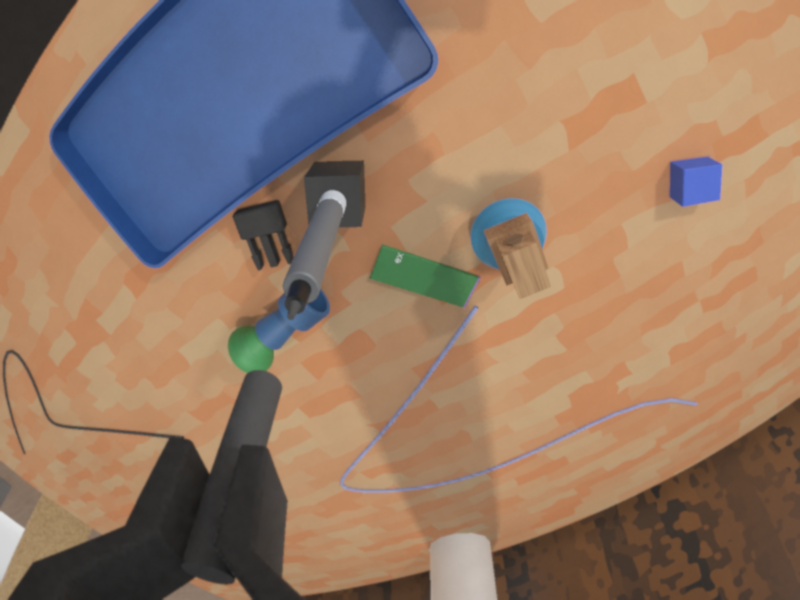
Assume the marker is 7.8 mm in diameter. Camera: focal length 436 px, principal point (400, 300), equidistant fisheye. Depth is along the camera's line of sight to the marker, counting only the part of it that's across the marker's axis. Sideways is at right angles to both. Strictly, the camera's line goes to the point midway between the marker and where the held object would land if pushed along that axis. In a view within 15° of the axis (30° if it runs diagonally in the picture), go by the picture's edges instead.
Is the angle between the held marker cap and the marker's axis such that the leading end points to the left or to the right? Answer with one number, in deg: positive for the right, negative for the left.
0.0
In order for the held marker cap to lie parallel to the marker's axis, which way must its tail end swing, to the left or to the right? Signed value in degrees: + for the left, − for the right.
0.0
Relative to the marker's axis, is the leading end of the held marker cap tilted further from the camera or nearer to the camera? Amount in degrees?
0.0°
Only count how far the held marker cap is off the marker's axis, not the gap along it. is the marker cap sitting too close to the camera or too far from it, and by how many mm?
too far from the camera, 4.0 mm
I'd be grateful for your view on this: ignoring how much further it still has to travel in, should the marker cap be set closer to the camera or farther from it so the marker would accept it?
closer
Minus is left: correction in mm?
1.3 mm
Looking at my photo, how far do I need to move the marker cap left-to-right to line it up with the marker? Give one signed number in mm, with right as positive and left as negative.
+1.3 mm
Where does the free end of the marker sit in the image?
(290, 317)
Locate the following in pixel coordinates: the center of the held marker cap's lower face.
(263, 383)
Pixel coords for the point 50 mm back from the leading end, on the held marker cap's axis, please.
(212, 554)
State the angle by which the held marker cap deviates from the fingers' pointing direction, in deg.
0.1°
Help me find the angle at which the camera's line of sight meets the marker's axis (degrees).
38.1°
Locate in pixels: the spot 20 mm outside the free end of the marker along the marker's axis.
(276, 359)
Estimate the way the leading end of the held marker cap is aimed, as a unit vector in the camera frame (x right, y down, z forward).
[0.00, -0.55, 0.84]
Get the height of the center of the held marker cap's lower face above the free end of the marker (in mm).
26.6 mm
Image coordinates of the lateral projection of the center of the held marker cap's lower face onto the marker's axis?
(270, 375)
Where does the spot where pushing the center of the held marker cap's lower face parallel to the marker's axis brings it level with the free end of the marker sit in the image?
(283, 325)
